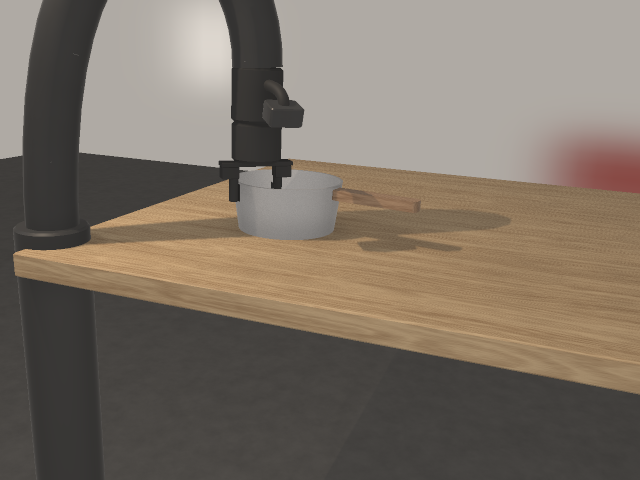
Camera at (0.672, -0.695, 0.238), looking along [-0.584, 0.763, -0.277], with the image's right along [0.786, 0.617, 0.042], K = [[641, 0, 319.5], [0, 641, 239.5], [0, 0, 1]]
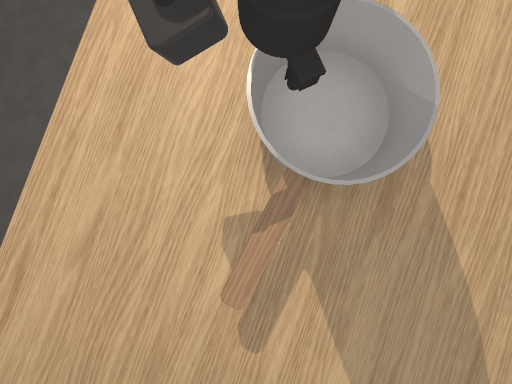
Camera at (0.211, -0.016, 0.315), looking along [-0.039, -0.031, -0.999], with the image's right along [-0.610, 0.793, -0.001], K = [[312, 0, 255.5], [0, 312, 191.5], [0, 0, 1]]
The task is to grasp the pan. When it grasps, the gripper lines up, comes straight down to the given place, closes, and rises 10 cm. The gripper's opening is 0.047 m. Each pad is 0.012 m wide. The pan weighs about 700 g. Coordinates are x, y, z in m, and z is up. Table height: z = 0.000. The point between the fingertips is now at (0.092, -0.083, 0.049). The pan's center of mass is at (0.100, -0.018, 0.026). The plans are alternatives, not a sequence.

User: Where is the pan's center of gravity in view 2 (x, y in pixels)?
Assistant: (327, 111)

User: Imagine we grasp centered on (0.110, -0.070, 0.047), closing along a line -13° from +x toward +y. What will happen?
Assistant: A finger hits the pan on the way in.

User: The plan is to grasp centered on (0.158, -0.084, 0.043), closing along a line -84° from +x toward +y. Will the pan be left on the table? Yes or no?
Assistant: Yes
